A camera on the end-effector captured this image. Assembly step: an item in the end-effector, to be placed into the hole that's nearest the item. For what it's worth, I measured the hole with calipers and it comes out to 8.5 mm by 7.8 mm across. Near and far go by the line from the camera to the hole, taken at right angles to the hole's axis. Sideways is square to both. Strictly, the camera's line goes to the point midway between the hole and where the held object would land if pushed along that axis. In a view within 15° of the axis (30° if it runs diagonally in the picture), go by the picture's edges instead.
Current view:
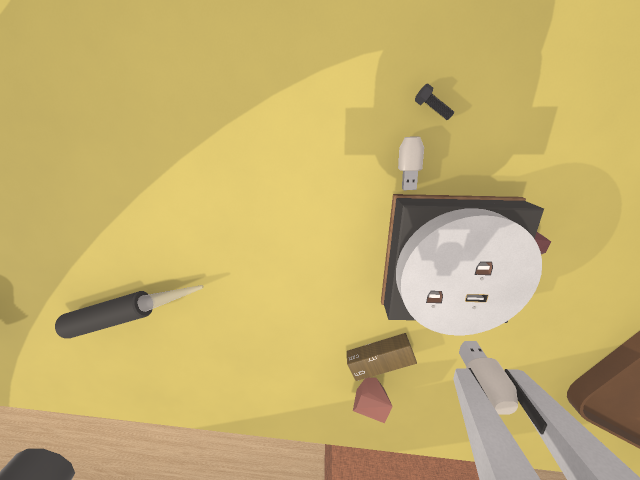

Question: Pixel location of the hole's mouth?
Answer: (435, 297)
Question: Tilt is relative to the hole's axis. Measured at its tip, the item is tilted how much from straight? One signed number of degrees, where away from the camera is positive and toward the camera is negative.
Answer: -2°
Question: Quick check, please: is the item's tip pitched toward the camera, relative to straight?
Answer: Yes
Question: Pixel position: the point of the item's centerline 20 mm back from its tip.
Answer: (491, 383)
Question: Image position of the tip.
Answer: (468, 346)
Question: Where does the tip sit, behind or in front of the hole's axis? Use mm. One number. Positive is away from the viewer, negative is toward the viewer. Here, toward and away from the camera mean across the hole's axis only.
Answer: 1.1
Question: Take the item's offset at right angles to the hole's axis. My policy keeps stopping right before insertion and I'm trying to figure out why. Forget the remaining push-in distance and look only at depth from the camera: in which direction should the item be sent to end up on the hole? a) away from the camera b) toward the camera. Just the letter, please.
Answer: b
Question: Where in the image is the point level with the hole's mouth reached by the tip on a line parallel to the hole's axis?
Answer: (437, 297)
